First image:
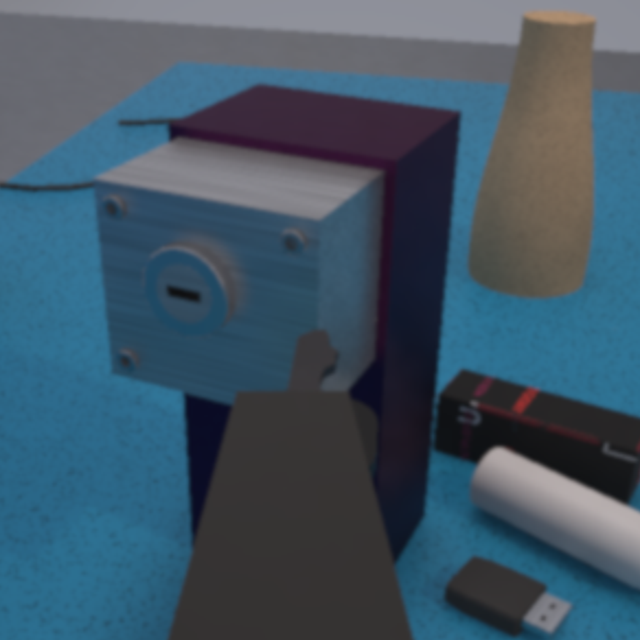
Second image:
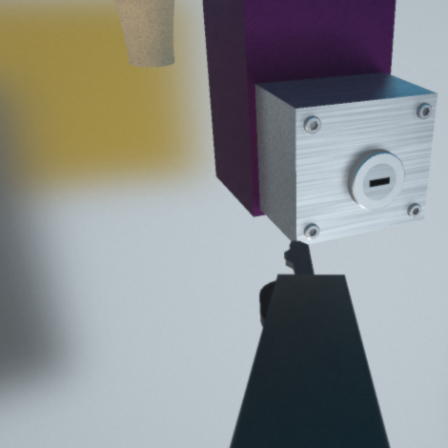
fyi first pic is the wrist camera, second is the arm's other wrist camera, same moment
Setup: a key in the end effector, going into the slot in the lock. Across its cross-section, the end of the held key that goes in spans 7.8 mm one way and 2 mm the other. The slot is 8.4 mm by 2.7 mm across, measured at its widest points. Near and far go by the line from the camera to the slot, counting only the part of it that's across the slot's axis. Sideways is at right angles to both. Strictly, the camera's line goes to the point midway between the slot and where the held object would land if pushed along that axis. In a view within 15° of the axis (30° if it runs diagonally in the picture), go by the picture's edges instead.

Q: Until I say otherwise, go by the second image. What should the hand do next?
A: Tilt the key's rear end 13° up in the image and 15° away from the camera, pivoting on its tip. Move the key 33.2 mm up in the image and 24.2 mm away from the camera. Then push it straight in.
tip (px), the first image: (320, 334)
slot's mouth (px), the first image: (183, 294)
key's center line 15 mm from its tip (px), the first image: (313, 375)
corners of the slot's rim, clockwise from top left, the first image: (166, 284), (200, 292), (200, 303), (167, 295)
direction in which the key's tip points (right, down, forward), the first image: [0.06, -0.51, 0.86]
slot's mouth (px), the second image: (379, 182)
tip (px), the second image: (295, 243)
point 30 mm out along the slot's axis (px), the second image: (428, 214)
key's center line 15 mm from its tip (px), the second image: (298, 266)
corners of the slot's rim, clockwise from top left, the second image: (369, 180), (390, 176), (389, 183), (369, 187)
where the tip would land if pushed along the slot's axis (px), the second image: (273, 221)
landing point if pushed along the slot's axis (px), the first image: (356, 299)
